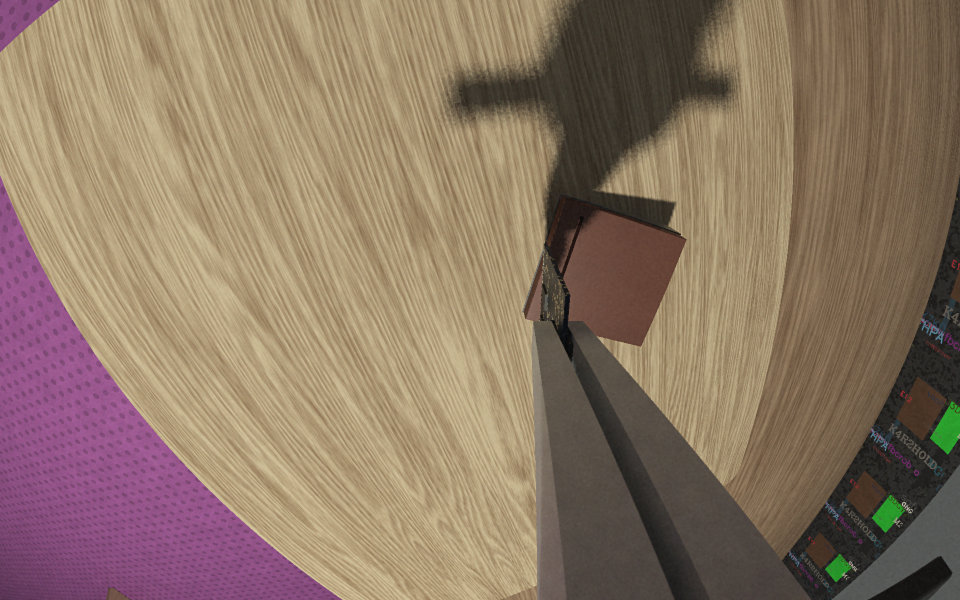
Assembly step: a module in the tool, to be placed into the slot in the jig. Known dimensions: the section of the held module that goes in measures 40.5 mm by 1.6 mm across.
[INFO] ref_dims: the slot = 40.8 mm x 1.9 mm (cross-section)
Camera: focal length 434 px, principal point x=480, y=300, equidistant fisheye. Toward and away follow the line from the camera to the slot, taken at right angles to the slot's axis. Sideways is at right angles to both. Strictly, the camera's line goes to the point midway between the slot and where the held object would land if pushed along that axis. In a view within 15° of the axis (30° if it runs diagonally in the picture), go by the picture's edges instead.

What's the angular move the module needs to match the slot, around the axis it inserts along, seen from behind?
15.0 degrees clockwise
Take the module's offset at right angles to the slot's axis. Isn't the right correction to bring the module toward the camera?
Yes
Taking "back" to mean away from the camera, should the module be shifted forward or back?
forward
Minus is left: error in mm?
-16.6 mm
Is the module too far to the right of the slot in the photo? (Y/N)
N
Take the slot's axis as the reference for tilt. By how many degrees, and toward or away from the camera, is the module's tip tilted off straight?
2.2 degrees, away from the camera.
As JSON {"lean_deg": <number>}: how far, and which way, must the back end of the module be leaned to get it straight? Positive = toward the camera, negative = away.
{"lean_deg": -2.2}
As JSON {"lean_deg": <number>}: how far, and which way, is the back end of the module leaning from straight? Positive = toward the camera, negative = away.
{"lean_deg": 2.2}
